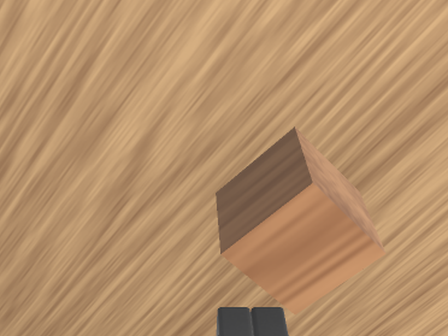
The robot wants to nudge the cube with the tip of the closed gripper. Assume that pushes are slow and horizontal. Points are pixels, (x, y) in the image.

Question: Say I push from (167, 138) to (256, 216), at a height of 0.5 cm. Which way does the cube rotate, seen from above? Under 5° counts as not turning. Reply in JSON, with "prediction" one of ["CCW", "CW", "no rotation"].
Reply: {"prediction": "CCW"}
